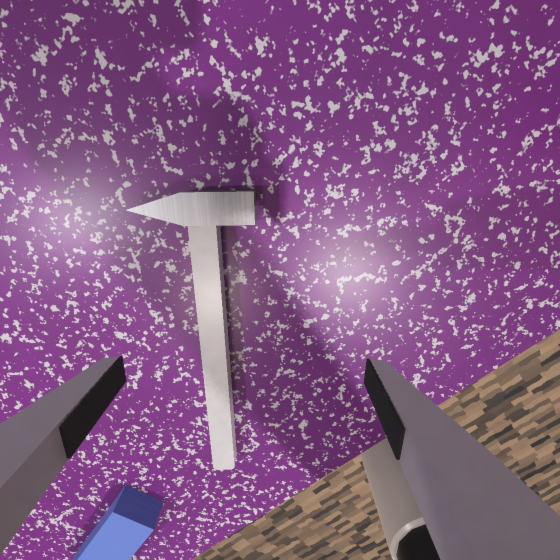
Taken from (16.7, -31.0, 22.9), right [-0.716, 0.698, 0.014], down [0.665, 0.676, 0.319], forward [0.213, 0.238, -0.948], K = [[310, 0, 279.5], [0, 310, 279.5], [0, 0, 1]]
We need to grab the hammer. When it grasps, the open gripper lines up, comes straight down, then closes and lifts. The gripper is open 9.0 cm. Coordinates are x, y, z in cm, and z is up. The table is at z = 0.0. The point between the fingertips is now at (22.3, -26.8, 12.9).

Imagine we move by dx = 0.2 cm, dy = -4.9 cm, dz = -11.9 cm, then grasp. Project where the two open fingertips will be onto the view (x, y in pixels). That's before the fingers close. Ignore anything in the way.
(143, 226) and (272, 229)

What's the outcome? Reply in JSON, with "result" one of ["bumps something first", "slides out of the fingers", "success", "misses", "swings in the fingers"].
{"result": "success"}

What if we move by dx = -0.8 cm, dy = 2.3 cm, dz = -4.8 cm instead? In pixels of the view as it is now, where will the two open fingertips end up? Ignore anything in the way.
(211, 331) and (379, 333)

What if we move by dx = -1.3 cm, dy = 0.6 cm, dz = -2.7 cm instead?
(179, 323) and (377, 326)

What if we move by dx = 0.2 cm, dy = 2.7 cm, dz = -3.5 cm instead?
(197, 362) and (376, 364)

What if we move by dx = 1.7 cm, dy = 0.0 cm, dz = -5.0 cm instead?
(148, 333) and (315, 334)

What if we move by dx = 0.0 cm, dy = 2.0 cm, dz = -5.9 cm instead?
(200, 328) and (358, 330)

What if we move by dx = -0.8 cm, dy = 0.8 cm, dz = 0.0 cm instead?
(156, 368) and (395, 370)

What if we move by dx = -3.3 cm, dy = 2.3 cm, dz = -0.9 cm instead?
(232, 340) and (458, 342)
